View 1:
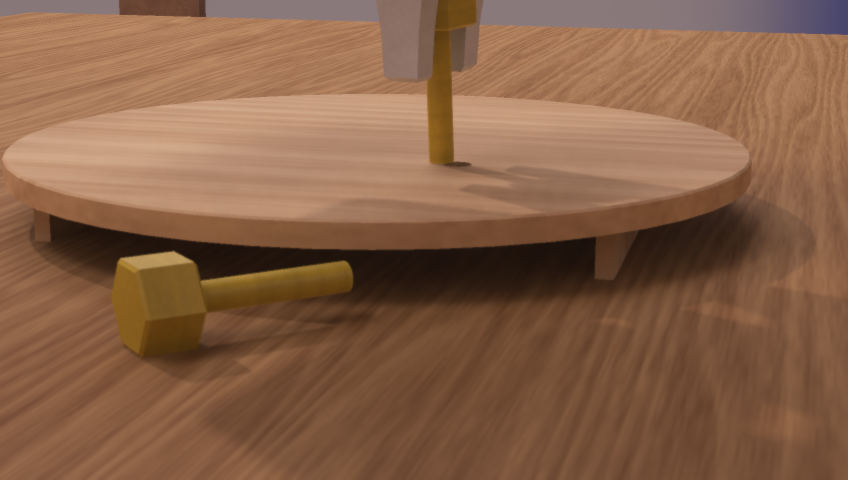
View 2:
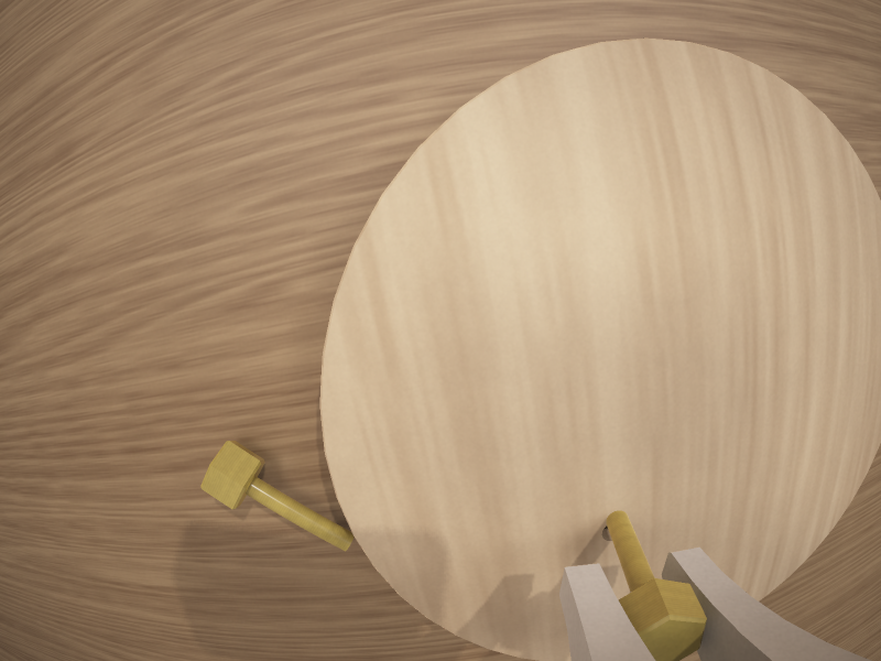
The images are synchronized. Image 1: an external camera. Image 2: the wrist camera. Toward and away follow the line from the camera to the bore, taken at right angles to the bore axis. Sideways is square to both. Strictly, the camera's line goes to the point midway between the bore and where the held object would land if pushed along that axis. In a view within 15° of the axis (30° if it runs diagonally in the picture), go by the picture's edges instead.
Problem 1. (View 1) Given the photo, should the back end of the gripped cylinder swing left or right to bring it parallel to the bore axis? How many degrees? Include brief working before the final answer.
Tip at [441, 160]
20 mm back along its center line: [437, 48]
If it were straight, that would be at [442, 46]
The difference has a component of 4.5 px left
At about 5.81 px/mm, that's 4.5 / 5.81 = 0.8 mm
Its back end leans asin(0.8 / 20) = 2° that way, so its tip points right
Final answer: right, 2 degrees
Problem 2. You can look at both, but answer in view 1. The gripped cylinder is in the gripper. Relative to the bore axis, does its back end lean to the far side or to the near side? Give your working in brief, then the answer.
Tip at [441, 160]
20 mm back along its center line: [437, 48]
If it were straight, that would be at [442, 46]
The difference has a component of 1.1 px to the near side
At about 0.59 px/mm, that's 1.1 / 0.59 = 1.9 mm
Its back end leans asin(1.9 / 20) = 5° that way, so its tip points to the far side
Final answer: near side
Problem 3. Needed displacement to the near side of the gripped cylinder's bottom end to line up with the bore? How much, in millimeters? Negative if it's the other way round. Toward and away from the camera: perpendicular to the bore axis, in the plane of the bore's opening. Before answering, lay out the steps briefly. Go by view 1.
View 1: tip at [441, 160], bore at [457, 164]
View 2: tip at [617, 519], bore at [613, 531]
Let g be the gap along the axis, d the offset away from view 1's camera, and s the offset to the right in view 1
s ≈ -2.9 mm
In view 1 it looks 0.6 mm out along the axis: 0.98 g + 0.18 d = 0.6
In view 2 it looks 1.6 mm across the axis (right is positive): 0.99 d - 0.12 s = 1.6
Solving: g = 0.4 mm, d = 1.3 mm
Final answer: +1.3
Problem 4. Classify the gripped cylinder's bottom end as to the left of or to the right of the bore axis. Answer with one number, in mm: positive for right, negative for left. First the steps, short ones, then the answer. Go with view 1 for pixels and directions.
Tip at [441, 160], bore at [457, 164]
Gap along the axis ≈ 0.4 mm
Pushed straight in, it lands at [441, 162]
Its miss has a component of 16.3 px left
Scale that way ≈ 5.69 px/mm
Offset = 16.3 / 5.69 = 2.9 mm
Final answer: -2.9
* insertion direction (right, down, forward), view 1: [0.00, 0.97, 0.23]
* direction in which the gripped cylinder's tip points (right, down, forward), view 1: [0.04, 0.95, 0.32]
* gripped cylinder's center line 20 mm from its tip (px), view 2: [644, 589]
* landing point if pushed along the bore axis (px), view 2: [616, 518]
